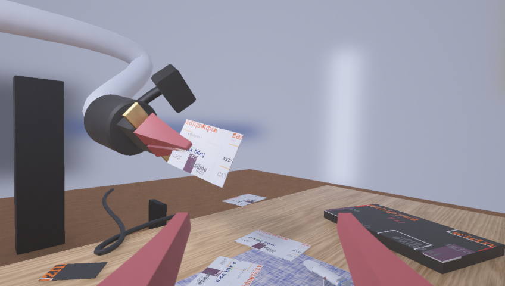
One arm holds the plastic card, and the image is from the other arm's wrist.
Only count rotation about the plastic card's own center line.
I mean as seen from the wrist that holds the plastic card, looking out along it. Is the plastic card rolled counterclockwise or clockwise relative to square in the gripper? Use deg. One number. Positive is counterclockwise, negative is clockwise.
-21
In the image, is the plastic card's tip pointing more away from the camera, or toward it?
Toward
